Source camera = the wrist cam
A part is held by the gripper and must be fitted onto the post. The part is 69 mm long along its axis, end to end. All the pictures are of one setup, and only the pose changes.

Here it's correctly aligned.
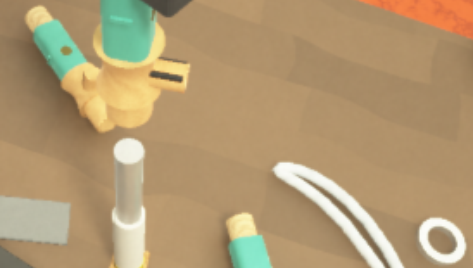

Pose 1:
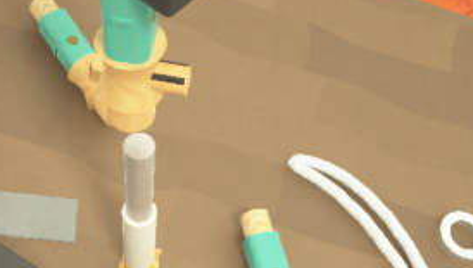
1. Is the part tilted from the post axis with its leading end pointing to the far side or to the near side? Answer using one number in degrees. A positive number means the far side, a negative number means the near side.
-3
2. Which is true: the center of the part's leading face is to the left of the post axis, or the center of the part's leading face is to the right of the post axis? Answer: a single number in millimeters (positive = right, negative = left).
-2.2
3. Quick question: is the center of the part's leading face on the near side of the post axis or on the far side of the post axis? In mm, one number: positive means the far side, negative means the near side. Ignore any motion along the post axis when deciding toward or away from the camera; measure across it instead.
3.4
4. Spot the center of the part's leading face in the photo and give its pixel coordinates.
(131, 113)

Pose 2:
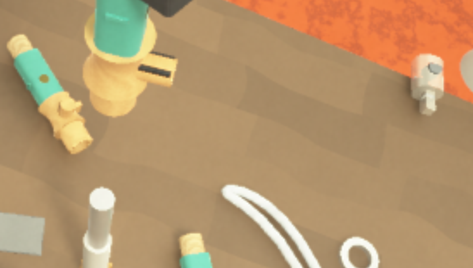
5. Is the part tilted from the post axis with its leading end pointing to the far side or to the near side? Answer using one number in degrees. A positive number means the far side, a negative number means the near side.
0
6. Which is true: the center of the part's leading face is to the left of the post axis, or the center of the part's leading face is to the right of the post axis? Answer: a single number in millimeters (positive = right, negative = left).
0.0
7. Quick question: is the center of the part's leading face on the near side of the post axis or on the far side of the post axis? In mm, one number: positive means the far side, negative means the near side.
0.0
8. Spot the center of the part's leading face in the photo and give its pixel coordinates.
(113, 96)

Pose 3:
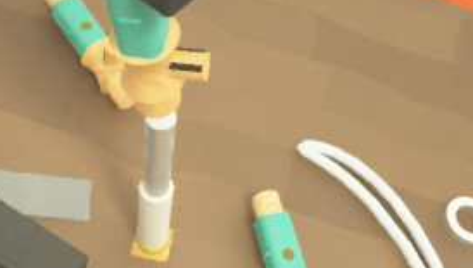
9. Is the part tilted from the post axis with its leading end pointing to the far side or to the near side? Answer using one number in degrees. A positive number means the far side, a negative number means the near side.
4
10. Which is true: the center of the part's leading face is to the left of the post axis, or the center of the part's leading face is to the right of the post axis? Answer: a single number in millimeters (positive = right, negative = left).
-1.4
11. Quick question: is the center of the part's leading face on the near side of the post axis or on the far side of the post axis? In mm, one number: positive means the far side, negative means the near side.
-2.2
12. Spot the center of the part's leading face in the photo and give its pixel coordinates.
(157, 99)

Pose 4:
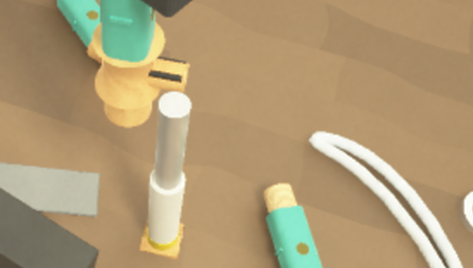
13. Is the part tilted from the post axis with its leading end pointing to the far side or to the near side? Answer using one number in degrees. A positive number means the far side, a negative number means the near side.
0
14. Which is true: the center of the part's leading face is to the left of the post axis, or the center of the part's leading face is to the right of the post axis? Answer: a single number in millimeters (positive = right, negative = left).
-13.4
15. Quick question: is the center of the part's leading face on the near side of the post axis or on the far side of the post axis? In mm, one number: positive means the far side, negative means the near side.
-3.8
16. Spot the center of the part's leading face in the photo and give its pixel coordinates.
(128, 108)

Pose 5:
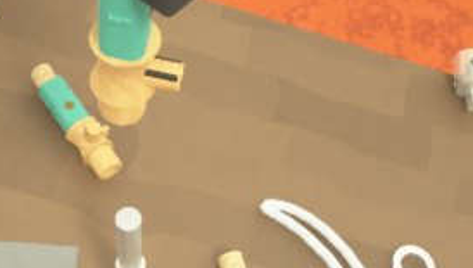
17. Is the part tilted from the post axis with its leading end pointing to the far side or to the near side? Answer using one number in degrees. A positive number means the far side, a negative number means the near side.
0
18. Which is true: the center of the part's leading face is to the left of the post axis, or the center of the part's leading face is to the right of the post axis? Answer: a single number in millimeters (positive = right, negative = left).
-0.3
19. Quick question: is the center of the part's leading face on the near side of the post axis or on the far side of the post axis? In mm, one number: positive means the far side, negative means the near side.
4.9
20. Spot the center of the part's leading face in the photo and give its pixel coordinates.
(122, 106)

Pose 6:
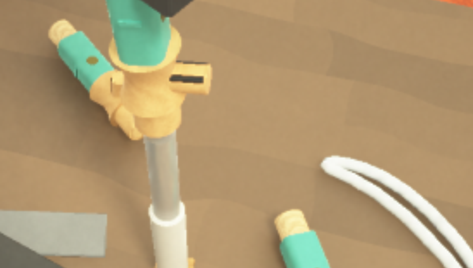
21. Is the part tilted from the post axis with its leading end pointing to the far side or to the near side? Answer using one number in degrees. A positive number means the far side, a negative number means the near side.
0
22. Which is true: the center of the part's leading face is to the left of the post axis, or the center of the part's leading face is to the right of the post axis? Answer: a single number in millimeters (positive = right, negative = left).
-0.1
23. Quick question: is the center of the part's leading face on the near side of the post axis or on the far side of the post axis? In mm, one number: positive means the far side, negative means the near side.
0.0
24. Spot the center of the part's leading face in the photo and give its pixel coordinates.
(157, 119)

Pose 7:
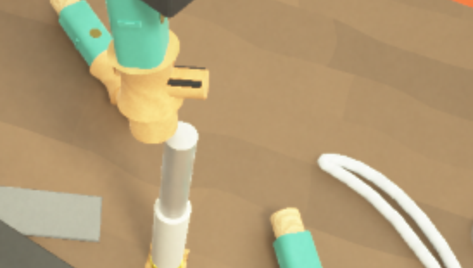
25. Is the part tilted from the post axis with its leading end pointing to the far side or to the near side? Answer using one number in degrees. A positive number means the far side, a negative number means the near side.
-6
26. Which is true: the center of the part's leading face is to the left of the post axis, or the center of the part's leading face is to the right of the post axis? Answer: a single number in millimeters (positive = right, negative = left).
-7.7
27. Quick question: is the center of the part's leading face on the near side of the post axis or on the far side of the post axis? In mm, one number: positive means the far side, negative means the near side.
1.7
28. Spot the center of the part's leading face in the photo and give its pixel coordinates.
(154, 125)
